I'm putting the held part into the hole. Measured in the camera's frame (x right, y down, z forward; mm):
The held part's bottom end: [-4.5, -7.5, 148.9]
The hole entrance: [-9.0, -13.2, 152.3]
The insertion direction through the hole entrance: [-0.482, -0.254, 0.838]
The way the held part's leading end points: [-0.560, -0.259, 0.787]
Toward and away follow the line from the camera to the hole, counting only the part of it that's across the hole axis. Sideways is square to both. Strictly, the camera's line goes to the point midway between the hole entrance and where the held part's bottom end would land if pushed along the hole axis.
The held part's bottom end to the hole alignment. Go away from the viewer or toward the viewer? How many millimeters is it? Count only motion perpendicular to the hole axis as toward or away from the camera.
3.4 mm toward
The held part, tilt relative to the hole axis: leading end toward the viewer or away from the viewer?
toward
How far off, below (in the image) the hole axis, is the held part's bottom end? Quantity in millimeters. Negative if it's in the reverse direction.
3.2
